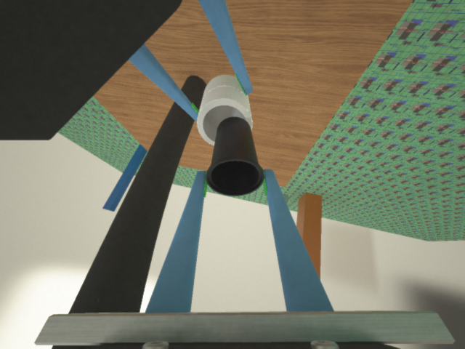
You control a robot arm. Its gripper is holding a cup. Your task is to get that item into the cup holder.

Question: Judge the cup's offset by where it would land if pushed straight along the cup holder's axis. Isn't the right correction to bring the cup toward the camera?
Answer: Yes
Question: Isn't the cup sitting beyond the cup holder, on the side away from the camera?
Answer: Yes
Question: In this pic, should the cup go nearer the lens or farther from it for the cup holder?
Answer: Nearer
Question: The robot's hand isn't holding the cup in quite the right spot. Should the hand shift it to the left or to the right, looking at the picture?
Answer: It should shift it to the left.
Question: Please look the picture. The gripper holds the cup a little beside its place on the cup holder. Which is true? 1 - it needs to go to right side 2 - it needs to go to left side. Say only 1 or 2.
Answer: 2
